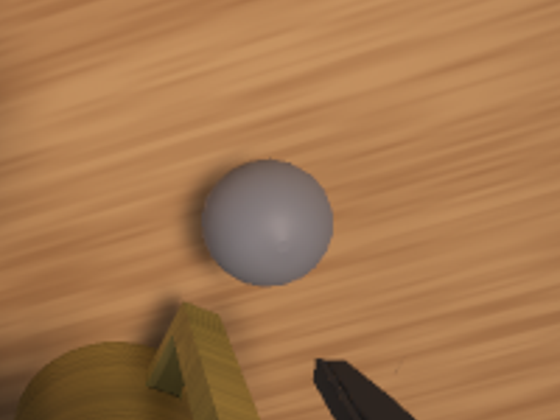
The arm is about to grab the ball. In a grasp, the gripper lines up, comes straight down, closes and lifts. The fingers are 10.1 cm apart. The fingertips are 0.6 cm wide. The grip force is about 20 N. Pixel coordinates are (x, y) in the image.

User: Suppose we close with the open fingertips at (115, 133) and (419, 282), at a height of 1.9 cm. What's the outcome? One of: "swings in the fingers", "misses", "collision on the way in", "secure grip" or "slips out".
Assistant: secure grip
